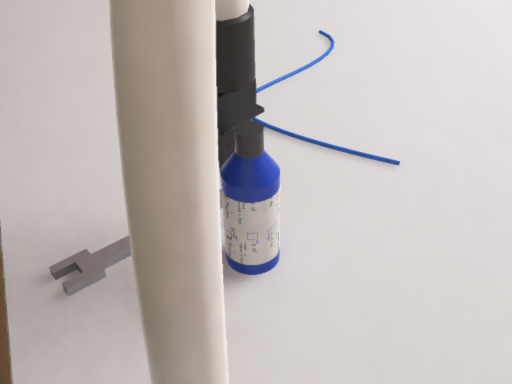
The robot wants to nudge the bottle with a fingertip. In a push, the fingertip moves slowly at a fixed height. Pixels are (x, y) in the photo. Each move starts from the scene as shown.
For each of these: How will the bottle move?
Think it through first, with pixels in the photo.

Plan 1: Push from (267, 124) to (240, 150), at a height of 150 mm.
Center of mass: (251, 207)
The push is 150 mm up, and the edge of the base is 30 mm past the center of mass.
Tipping takes table friction over about 0.2, and most tables have more.
Answer: It starts to tip over.

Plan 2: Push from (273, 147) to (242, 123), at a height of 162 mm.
Center of mass: (251, 207)
The push is 162 mm up, and the edge of the base is 30 mm past the center of mass.
Tipping takes table friction over about 0.2, and most tables have more.
Answer: It starts to tip over.
